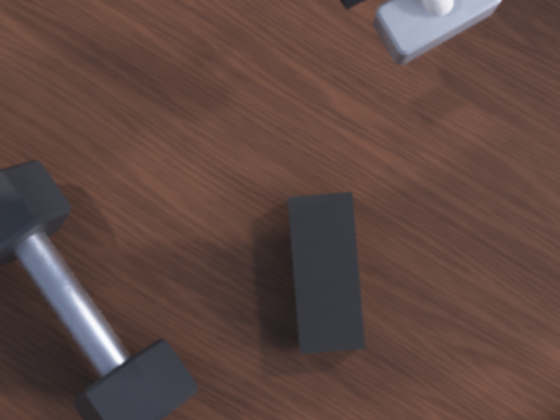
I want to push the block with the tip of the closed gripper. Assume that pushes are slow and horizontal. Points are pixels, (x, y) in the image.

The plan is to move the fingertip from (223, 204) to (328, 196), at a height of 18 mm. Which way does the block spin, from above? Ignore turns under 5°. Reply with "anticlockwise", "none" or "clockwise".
clockwise
